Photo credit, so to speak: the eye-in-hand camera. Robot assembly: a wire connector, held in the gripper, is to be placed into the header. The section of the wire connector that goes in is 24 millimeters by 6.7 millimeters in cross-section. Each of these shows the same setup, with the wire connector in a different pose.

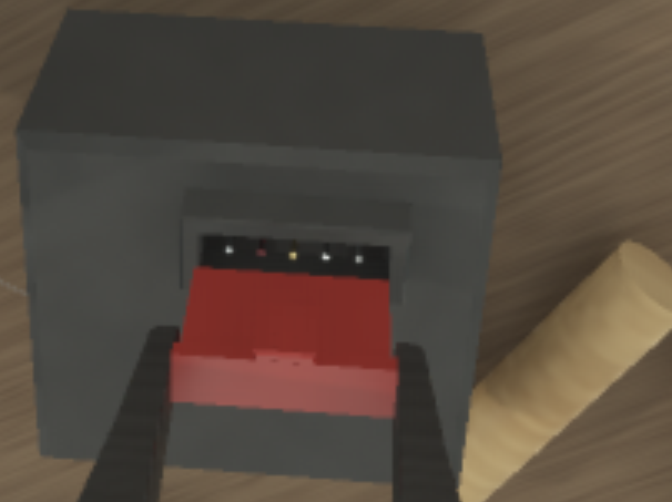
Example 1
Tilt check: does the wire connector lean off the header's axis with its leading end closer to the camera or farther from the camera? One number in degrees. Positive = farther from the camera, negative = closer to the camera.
0
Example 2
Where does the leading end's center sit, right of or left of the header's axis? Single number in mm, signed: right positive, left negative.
0
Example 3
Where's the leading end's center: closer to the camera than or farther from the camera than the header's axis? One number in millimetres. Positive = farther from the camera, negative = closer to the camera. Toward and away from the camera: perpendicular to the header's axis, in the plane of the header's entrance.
0
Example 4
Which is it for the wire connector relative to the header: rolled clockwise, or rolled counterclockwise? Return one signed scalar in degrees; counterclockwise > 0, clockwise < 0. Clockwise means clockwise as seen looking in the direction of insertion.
0
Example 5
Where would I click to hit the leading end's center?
(290, 293)
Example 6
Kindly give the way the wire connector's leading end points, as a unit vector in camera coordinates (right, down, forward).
[0.08, -0.45, 0.89]

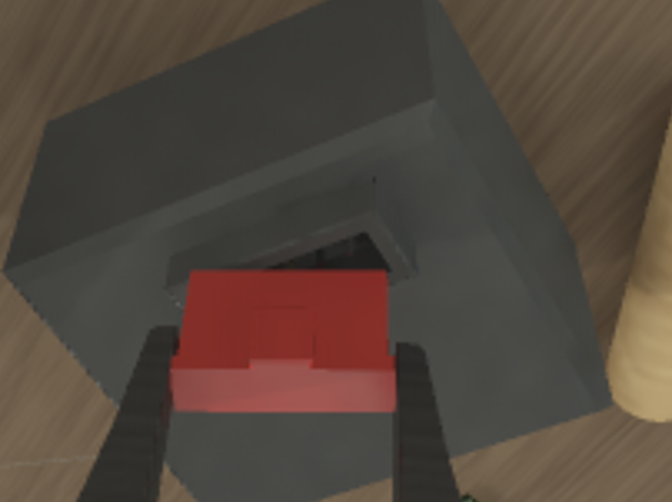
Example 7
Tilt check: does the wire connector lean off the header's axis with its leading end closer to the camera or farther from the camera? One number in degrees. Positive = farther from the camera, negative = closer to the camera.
-2
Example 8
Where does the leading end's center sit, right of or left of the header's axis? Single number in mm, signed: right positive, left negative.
0
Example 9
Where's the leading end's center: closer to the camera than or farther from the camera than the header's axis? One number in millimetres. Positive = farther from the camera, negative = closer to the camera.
0
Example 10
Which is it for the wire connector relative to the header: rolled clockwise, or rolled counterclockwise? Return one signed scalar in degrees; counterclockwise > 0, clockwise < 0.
-24
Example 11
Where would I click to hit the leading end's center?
(289, 288)
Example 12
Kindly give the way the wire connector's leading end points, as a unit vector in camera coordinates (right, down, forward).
[0.07, -0.54, 0.84]

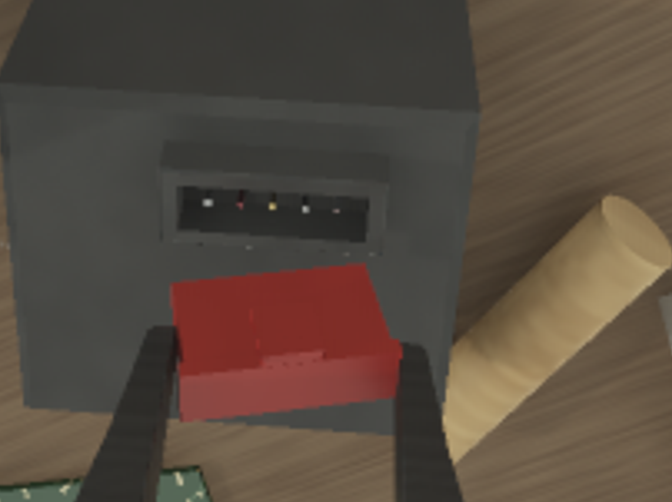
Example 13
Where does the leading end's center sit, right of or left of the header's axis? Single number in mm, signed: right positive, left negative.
1
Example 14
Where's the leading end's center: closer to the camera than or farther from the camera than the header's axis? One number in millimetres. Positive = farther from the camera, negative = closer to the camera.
5
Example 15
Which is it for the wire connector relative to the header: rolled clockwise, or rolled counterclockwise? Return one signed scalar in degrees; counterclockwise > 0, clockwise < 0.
0
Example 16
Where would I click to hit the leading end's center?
(268, 291)
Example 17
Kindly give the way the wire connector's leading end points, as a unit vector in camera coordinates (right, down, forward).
[-0.17, -0.48, 0.86]

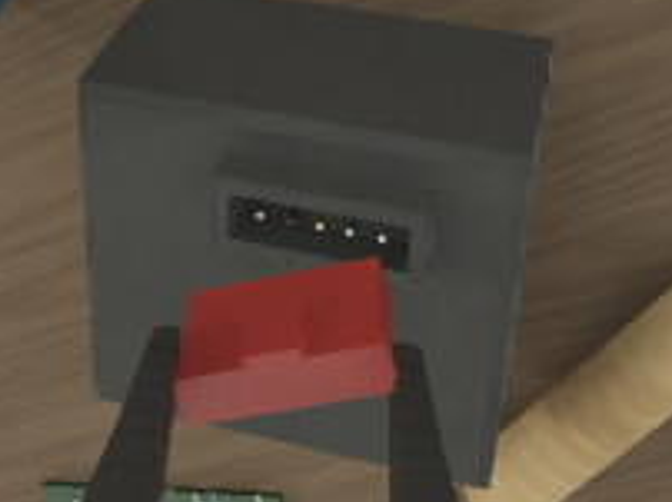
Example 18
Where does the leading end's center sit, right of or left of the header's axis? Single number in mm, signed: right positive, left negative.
0
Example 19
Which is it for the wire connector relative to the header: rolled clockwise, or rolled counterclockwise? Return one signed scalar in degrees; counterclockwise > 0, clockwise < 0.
18
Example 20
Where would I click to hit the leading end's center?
(291, 293)
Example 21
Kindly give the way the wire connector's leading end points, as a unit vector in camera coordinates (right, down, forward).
[0.08, -0.45, 0.89]

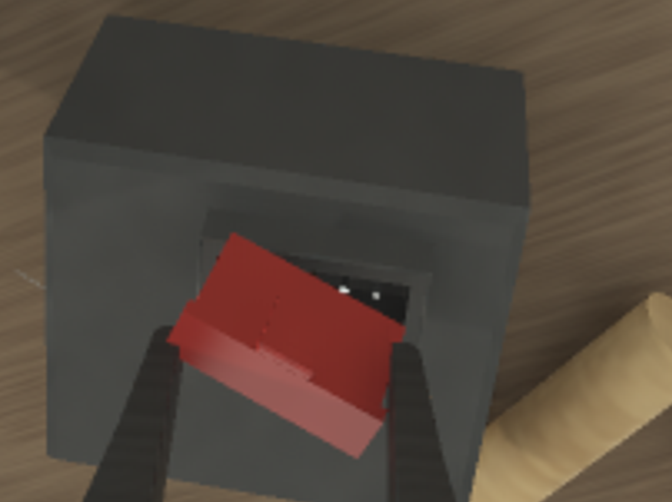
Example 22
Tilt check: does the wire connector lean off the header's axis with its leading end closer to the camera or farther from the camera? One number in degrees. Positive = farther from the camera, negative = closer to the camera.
-2
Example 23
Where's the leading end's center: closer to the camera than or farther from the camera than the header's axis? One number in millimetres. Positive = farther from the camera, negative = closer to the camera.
-3
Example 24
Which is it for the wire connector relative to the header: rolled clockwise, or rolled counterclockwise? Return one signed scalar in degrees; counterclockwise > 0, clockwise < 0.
-18
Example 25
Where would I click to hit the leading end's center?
(308, 294)
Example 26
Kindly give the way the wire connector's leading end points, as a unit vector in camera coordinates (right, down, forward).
[0.31, -0.44, 0.84]

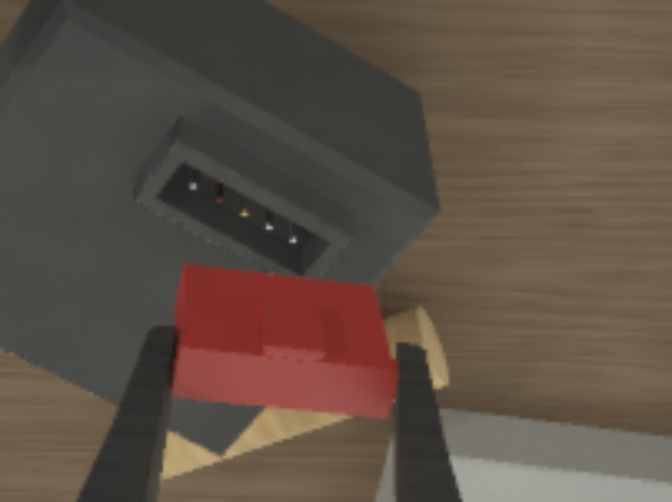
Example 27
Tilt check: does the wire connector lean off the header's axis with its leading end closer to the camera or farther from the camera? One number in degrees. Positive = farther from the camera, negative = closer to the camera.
2
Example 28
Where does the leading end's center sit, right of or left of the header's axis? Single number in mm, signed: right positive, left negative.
4
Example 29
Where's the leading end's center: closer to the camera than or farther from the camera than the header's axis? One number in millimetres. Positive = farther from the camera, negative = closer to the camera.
-4
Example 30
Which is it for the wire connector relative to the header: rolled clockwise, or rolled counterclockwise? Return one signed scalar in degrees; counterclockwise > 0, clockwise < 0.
22
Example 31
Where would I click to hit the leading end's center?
(274, 295)
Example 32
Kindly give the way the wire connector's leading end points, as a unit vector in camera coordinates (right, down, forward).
[-0.08, -0.42, 0.91]

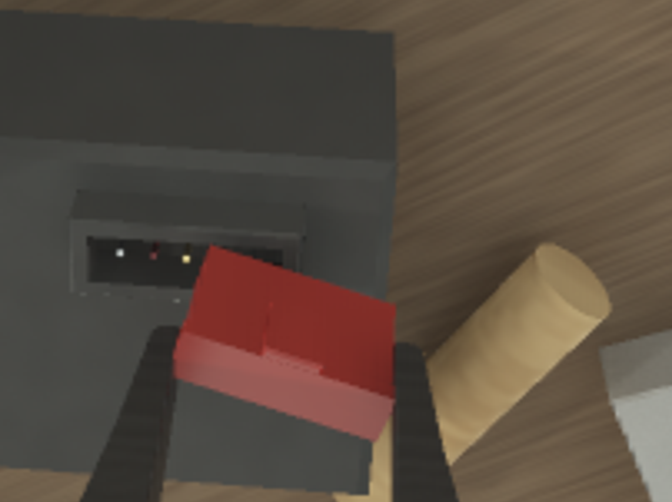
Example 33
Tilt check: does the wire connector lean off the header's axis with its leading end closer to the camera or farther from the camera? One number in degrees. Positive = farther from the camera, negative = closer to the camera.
-2
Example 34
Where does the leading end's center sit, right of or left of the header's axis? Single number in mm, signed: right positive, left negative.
14
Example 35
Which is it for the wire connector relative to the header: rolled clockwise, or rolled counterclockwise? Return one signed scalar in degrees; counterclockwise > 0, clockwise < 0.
-16
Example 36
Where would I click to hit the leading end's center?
(295, 292)
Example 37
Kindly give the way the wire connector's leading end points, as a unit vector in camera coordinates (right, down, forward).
[0.13, -0.47, 0.87]

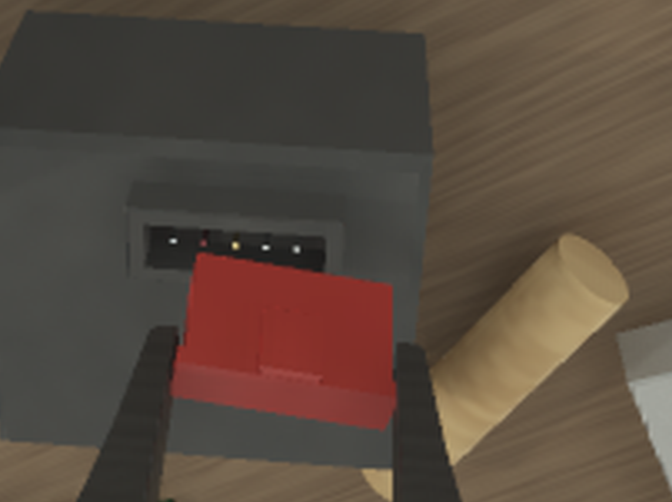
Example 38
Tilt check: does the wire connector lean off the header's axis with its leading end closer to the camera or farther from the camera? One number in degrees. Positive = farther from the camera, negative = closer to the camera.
-13
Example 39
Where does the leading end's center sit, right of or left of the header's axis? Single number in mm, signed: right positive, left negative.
8
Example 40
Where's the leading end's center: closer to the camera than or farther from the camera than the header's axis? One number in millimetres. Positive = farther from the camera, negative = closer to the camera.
-7
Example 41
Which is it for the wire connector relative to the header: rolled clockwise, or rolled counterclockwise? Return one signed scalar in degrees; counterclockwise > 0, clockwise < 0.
-10
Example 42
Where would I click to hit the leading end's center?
(290, 283)
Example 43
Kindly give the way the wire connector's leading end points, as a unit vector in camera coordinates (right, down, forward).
[0.07, -0.64, 0.76]
